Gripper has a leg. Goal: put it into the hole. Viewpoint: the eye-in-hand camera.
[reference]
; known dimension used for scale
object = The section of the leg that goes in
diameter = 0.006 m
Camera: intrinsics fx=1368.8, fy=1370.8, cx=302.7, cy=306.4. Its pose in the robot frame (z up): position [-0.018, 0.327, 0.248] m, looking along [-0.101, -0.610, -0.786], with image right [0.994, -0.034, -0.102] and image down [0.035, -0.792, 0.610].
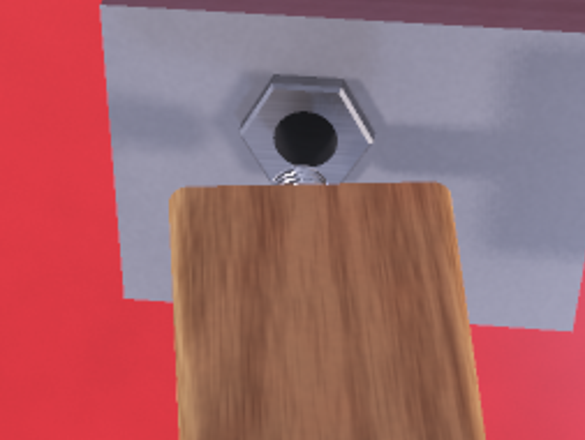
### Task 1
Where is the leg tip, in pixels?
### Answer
(299, 188)

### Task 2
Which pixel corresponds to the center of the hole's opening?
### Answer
(305, 139)

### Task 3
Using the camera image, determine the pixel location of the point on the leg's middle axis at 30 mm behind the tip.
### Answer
(317, 395)

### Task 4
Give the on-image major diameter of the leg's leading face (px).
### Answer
58 px

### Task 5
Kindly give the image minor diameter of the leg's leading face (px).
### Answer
48 px

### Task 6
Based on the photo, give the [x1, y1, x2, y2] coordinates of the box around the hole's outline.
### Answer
[273, 111, 337, 167]

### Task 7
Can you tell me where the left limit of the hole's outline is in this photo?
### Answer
(273, 133)

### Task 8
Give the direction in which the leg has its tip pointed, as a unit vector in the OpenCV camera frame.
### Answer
[-0.05, -0.63, 0.77]

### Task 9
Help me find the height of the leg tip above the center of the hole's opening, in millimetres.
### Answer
6.1 mm

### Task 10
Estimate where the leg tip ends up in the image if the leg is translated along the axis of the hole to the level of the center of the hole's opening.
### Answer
(305, 156)

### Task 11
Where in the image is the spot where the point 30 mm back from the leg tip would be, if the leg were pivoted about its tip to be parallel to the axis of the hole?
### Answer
(260, 388)

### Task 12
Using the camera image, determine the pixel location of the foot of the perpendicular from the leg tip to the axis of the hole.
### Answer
(299, 171)

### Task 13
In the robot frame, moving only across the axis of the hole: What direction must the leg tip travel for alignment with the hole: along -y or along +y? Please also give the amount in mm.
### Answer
+y, 2.0 mm

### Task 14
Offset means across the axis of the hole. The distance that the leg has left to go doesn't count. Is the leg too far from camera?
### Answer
Yes

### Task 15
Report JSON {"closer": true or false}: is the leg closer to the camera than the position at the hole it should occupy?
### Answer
{"closer": false}

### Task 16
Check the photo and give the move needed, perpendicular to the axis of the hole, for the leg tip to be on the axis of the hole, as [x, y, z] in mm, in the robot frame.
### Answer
[0.1, 2.0, 0.0]

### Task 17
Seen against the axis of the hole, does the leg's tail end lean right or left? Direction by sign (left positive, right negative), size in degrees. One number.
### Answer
-9

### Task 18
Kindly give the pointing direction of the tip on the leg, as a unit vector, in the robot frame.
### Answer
[-0.15, 0.03, -0.99]
